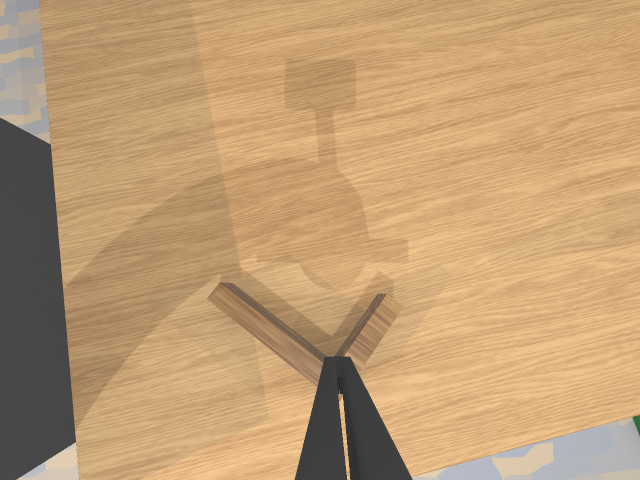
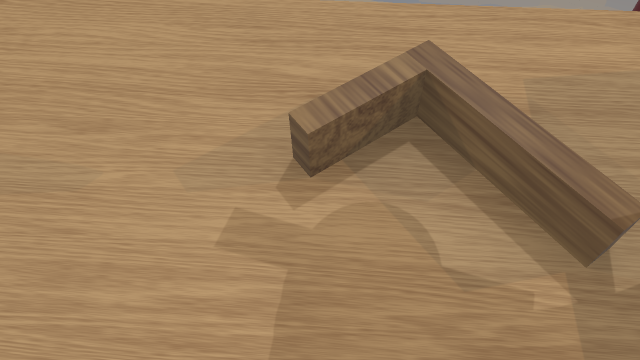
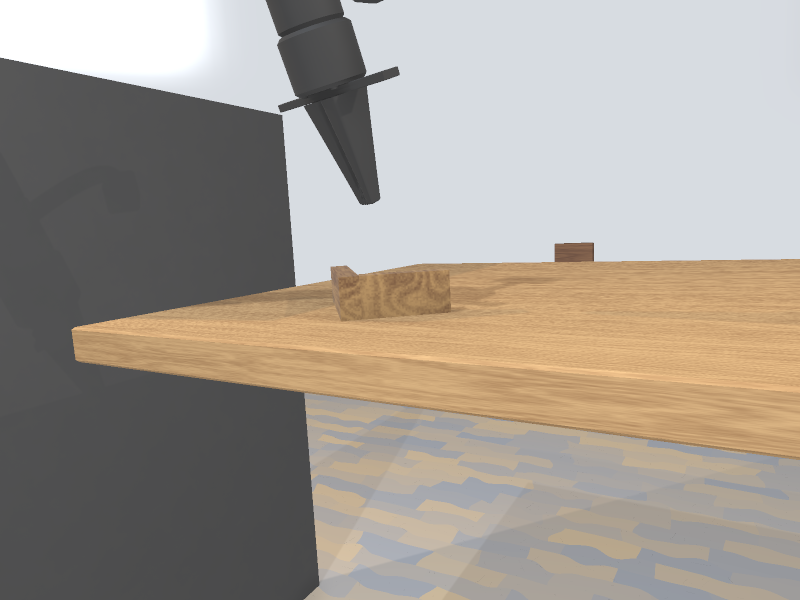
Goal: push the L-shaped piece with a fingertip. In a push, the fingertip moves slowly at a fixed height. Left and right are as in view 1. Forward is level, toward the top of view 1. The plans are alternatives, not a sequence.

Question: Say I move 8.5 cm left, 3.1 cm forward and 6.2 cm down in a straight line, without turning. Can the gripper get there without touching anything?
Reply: No.

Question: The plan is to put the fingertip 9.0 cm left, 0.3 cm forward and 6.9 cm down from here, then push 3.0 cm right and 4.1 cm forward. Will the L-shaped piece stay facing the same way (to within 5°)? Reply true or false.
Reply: false

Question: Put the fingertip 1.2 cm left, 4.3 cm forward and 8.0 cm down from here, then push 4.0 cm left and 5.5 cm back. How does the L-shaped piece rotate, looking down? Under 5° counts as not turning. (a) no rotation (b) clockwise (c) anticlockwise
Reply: c

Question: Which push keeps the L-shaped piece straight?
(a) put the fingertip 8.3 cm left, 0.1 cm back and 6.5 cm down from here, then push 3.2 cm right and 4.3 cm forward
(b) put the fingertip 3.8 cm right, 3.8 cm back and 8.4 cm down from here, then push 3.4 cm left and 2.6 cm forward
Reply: (b)

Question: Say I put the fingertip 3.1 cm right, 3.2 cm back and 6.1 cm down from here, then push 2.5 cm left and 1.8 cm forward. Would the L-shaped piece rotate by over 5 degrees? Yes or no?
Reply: No

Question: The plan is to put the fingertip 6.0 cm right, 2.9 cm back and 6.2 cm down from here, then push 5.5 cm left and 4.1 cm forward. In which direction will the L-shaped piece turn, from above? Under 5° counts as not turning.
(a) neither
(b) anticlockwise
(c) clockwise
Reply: b

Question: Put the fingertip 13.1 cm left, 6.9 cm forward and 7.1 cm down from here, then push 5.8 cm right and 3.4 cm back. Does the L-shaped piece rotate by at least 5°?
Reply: No
